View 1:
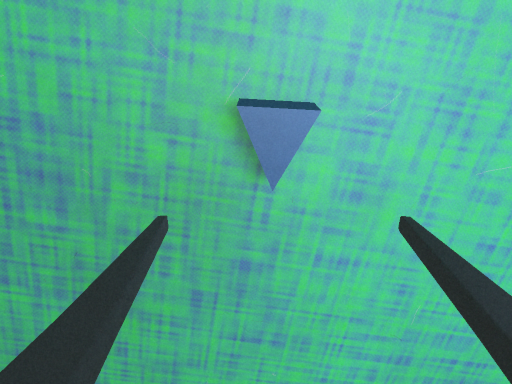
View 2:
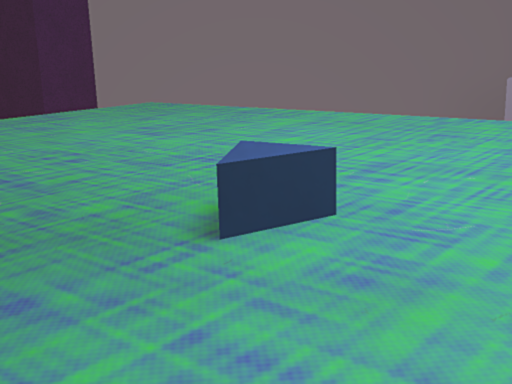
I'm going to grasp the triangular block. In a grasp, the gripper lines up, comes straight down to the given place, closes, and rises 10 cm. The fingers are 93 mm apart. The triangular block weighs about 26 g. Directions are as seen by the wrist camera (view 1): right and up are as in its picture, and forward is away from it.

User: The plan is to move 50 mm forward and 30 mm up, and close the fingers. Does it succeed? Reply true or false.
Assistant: false

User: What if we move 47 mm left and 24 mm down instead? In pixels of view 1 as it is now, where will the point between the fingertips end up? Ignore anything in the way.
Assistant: [166, 282]

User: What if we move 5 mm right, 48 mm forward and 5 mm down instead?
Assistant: [285, 223]

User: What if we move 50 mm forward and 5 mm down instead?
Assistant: [276, 222]

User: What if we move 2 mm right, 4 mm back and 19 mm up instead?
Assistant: [288, 174]

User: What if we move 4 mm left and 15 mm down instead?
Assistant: [273, 258]

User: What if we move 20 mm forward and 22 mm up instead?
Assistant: [279, 170]

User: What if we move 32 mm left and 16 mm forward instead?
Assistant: [209, 219]

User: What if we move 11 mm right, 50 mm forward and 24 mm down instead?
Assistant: [295, 258]
